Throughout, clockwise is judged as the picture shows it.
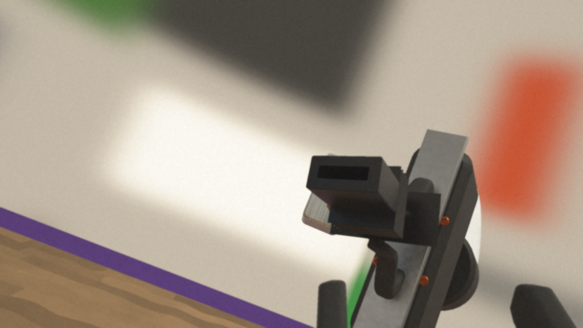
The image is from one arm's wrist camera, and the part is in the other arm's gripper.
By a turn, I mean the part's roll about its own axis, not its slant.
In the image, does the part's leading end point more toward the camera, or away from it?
toward

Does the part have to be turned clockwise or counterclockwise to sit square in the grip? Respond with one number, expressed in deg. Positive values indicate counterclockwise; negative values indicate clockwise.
-13
